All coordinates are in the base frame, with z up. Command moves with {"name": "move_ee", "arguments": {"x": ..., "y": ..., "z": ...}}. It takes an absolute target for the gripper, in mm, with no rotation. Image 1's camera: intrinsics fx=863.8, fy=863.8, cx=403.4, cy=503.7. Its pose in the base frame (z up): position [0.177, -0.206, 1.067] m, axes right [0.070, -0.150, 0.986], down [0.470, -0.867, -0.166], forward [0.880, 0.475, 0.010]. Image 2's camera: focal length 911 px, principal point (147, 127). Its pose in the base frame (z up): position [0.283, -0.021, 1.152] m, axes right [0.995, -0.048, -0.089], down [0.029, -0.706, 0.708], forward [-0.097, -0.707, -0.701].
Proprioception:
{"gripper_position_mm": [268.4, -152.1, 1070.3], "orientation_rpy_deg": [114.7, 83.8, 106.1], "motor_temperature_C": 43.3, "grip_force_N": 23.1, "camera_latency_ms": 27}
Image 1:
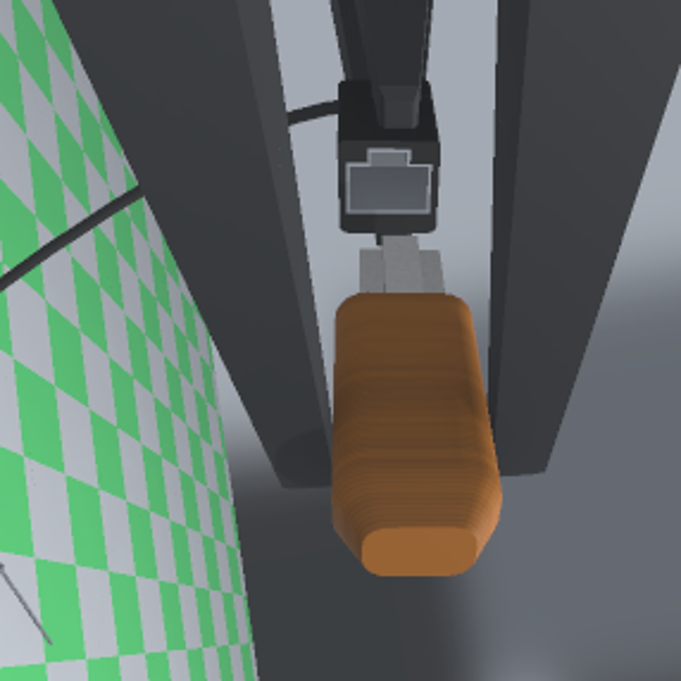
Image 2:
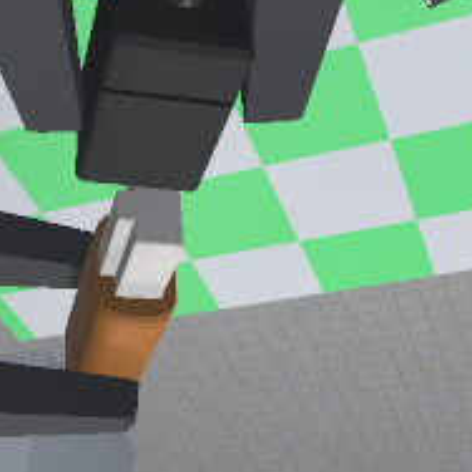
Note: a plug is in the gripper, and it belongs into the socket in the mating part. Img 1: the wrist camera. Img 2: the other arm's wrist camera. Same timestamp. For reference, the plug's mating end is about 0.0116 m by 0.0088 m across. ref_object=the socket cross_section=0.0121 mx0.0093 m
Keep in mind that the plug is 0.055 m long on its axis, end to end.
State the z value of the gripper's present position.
1070.3
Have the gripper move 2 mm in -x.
{"name": "move_ee", "arguments": {"x": 266.4, "y": -152.1, "z": 1070.3}}
